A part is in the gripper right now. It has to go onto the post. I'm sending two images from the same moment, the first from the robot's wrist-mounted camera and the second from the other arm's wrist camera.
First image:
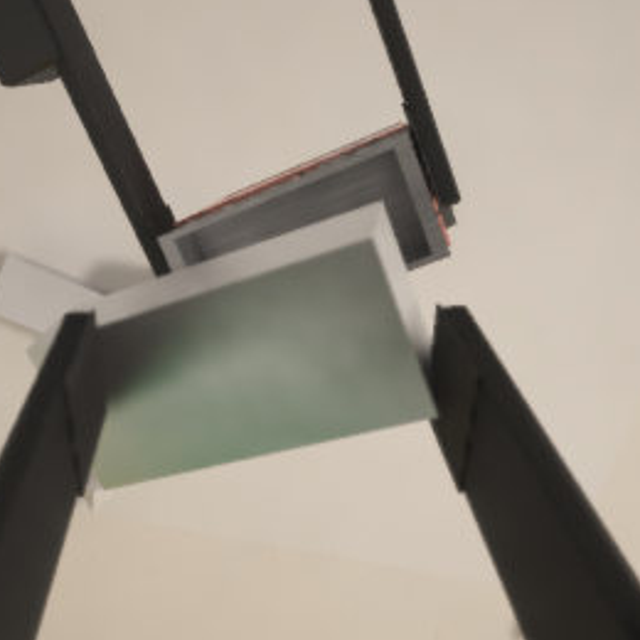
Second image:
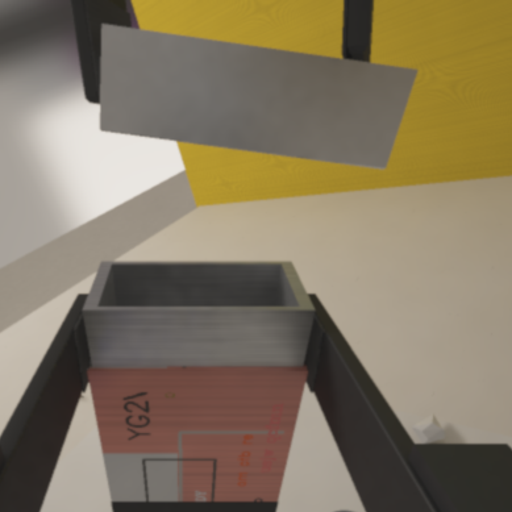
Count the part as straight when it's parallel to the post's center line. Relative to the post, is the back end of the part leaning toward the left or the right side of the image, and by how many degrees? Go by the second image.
Toward the right side, 6 degrees

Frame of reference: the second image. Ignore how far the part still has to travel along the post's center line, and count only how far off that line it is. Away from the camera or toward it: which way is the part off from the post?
away

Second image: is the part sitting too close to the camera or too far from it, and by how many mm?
too far from the camera, 7.4 mm

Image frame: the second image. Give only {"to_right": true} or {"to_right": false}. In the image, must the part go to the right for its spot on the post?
{"to_right": false}

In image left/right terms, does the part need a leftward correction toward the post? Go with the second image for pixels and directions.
Yes

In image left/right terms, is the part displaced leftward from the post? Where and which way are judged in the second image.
No

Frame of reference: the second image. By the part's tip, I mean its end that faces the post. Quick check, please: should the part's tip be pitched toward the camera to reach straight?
No

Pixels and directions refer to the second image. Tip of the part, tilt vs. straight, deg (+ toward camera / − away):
8°

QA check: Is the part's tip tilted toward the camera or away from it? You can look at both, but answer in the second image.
The tip is tilted 8° toward the camera.
